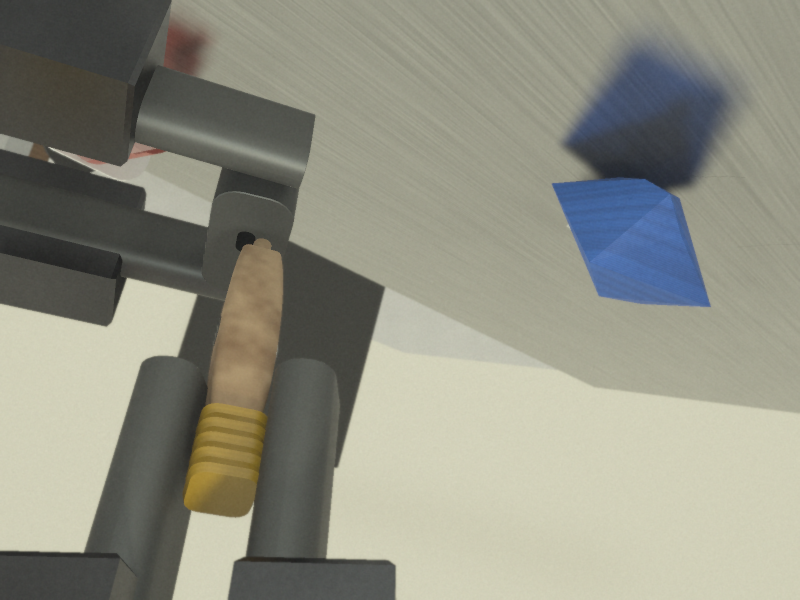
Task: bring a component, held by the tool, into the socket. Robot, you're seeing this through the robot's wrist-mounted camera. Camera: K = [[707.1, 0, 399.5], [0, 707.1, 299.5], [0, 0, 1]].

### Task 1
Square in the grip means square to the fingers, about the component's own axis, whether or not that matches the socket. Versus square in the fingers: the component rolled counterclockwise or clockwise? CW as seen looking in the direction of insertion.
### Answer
clockwise
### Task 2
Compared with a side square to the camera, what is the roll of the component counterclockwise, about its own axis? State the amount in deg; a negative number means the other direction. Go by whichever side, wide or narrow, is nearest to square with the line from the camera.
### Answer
-6
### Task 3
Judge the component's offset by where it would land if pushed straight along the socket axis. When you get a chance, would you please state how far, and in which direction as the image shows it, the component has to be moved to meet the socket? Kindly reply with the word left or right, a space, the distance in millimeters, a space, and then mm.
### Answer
left 3.7 mm
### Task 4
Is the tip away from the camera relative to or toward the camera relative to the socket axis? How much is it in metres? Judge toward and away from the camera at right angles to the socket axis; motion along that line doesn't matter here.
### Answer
0.0029 m toward
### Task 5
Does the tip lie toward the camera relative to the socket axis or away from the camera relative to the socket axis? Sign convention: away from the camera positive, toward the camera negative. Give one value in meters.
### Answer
-0.0029
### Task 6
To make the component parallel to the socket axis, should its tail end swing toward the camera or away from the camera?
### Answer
away
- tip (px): x=260, y=250
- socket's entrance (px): x=245, y=242
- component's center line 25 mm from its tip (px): x=248, y=325
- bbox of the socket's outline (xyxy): [235, 231, 255, 252]
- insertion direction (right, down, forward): [0.02, -0.78, 0.63]
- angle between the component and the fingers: 13°
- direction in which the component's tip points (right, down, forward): [-0.06, -0.63, 0.77]
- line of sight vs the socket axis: 48°
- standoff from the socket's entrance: 0.0040 m
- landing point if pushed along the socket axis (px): x=263, y=237
